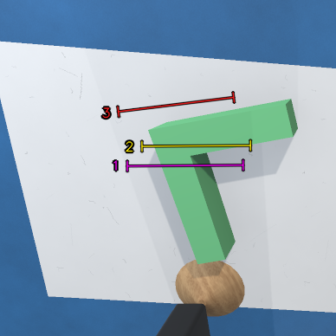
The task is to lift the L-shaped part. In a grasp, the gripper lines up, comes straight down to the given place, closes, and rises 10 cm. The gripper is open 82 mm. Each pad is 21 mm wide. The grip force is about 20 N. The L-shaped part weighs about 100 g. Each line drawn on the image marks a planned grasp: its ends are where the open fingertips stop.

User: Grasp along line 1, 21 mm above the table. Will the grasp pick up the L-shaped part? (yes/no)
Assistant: yes
